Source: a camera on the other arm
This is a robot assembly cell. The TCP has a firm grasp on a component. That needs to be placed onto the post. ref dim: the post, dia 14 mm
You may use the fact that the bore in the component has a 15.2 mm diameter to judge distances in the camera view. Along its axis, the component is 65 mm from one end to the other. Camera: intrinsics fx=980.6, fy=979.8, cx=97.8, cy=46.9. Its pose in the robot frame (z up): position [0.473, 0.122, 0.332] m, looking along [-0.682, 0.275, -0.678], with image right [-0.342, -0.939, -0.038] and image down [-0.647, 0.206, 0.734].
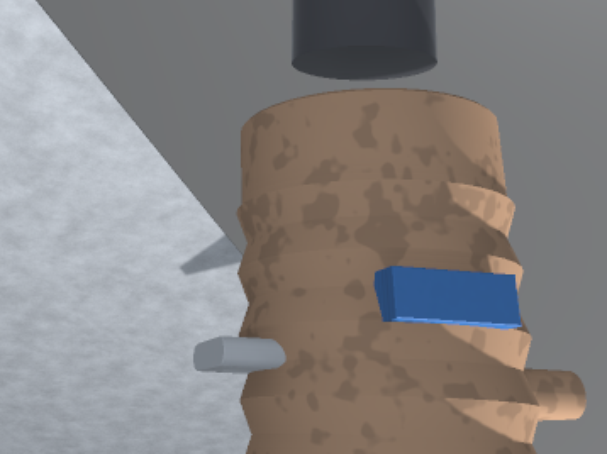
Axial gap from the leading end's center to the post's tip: 0.007 m
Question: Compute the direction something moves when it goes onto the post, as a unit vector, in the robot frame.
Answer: [0.43, -0.18, -0.88]
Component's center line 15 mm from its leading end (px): [376, 289]
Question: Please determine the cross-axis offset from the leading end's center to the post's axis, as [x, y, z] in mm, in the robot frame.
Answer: [-2.7, 0.3, -1.4]
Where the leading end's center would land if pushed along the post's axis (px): [364, 56]
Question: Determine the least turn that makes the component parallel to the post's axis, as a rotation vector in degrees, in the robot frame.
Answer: [-4, -7, 0]
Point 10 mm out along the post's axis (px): [364, 163]
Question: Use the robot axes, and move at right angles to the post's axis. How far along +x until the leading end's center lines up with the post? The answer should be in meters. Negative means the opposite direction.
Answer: -0.003
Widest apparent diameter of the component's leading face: 256 px
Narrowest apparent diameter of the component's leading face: 76 px
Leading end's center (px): [365, 129]
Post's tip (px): [363, 64]
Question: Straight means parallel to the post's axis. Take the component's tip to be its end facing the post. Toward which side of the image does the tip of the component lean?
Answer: Left
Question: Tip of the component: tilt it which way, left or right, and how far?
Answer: 3° to the right
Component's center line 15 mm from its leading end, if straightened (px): [367, 291]
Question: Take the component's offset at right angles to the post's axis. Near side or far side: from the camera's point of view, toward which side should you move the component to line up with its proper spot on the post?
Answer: Far side
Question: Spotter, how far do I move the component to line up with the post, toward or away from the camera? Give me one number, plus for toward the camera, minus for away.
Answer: -3 mm
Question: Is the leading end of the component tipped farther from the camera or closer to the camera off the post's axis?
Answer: Farther
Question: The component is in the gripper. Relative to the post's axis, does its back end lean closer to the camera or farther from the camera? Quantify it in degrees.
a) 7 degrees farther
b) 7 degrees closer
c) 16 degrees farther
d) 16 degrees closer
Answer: b
